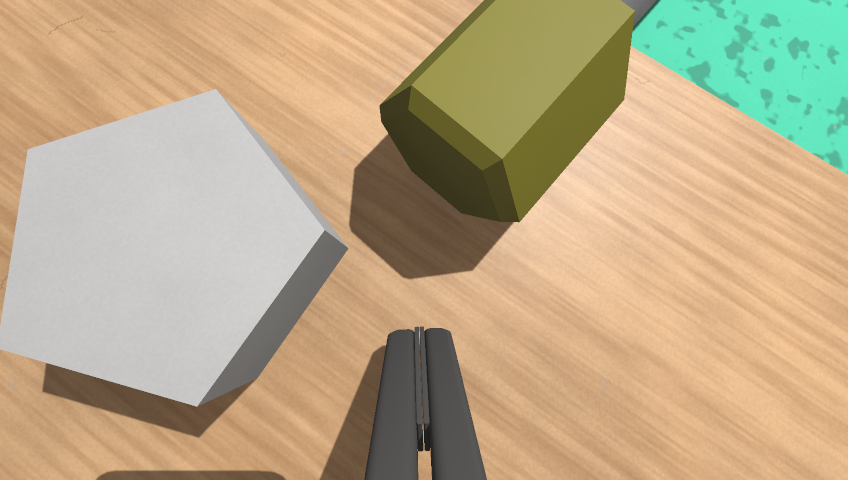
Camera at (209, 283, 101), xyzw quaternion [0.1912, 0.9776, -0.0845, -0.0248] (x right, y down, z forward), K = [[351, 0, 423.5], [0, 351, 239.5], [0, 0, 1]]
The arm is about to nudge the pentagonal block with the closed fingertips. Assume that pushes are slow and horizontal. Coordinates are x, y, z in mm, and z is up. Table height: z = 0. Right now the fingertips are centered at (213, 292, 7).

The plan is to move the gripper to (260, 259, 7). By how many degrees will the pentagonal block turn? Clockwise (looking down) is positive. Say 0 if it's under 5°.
26
